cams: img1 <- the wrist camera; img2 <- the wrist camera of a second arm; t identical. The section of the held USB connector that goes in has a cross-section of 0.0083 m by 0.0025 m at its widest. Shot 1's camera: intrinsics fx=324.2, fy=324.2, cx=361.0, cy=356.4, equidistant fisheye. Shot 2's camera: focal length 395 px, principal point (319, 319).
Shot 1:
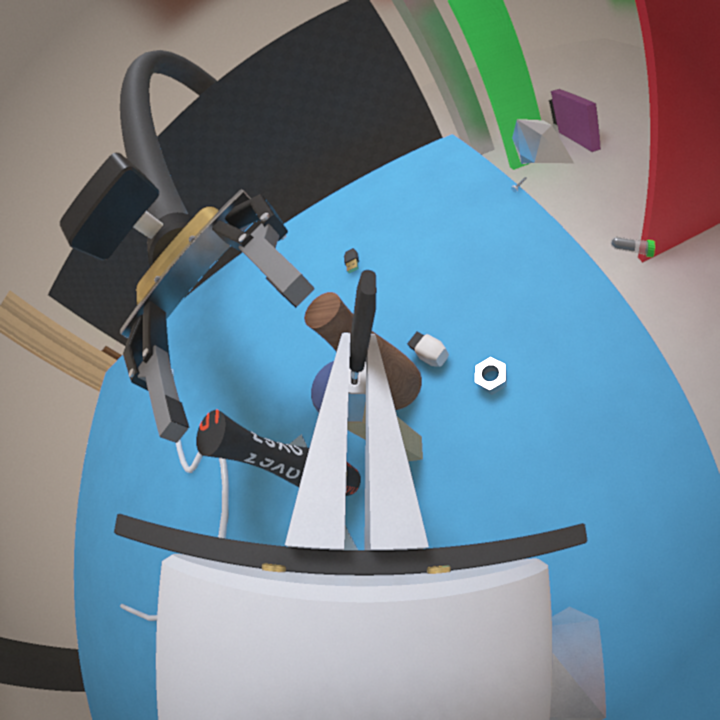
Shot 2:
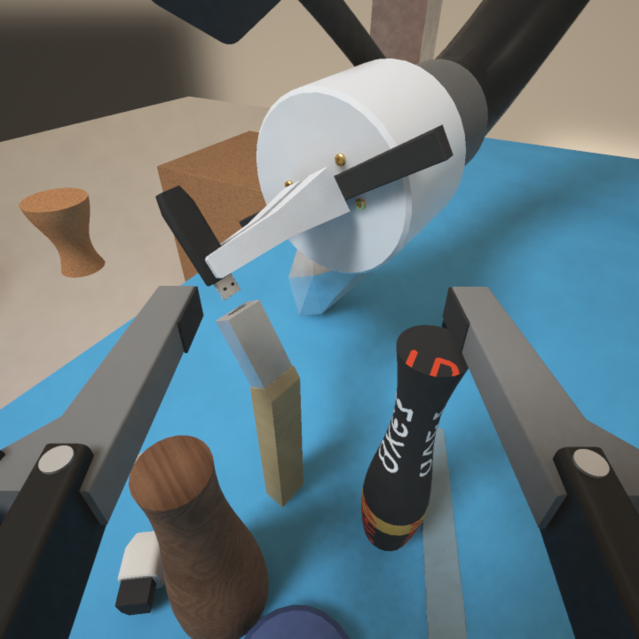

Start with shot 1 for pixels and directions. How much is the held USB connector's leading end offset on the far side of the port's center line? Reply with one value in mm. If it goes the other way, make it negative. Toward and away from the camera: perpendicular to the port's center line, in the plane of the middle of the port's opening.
-1
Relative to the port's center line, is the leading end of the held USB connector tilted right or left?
left
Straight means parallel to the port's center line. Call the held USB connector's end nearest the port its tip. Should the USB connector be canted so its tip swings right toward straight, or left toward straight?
Right
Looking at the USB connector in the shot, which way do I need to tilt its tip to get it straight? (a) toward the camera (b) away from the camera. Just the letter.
b
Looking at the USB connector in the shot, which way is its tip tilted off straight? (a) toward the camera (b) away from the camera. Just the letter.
a
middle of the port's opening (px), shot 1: (354, 374)
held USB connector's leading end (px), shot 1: (354, 369)
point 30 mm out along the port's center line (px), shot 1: (358, 324)
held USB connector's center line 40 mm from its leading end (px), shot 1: (368, 282)
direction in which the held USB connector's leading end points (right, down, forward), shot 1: [-0.10, 0.57, 0.82]
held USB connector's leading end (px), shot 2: (232, 294)
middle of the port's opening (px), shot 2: (237, 309)
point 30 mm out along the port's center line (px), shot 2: (197, 232)
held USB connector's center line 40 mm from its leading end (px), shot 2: (168, 191)
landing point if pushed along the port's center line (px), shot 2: (239, 308)
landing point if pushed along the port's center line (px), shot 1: (354, 376)
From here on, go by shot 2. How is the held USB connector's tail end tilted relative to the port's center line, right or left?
left
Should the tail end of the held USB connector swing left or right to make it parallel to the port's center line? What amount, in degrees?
right, 4°
